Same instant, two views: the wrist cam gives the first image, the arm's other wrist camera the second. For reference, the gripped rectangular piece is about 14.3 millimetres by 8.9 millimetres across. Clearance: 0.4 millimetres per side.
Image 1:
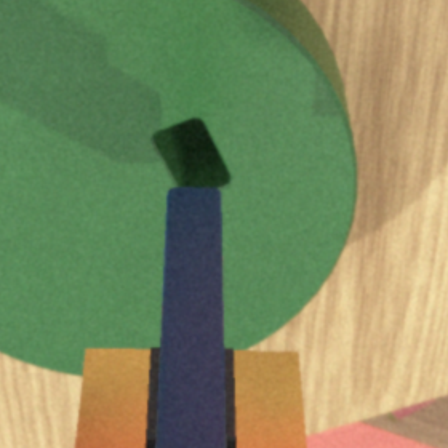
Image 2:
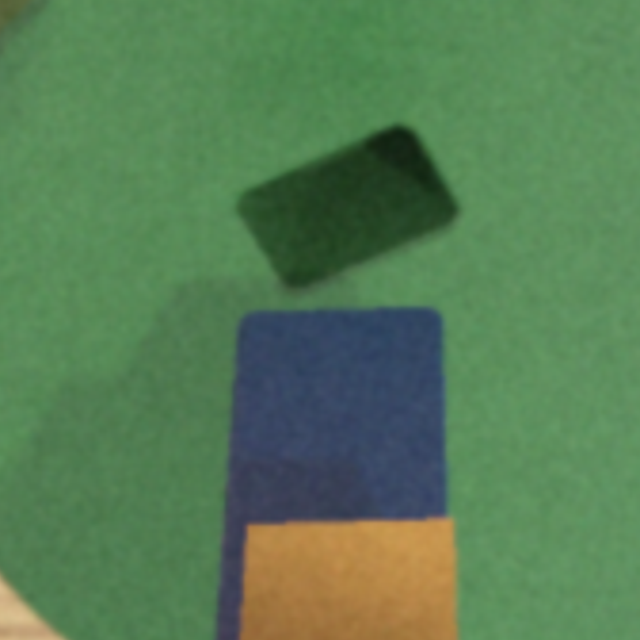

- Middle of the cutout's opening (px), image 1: (192, 160)
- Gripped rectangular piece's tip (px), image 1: (193, 224)
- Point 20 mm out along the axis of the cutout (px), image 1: (191, 225)
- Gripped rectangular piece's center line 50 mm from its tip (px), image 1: (190, 443)
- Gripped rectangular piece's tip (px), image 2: (342, 361)
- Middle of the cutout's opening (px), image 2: (346, 212)
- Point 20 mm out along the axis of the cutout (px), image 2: (342, 369)
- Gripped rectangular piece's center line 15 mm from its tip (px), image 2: (338, 496)
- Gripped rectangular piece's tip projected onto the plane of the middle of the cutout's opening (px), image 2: (345, 208)
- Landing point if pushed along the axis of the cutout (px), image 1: (194, 160)

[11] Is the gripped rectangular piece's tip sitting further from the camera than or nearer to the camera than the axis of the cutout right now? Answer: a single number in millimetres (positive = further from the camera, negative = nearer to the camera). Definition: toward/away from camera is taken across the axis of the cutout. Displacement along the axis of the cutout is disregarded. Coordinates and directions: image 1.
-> 0.0

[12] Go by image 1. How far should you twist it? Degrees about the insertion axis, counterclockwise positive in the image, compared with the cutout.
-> +25

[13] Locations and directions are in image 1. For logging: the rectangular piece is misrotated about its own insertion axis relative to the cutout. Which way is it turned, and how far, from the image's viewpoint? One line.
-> clockwise 25 degrees

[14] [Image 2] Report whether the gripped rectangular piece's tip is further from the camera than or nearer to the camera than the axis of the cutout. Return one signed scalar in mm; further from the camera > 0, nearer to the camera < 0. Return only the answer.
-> -0.3
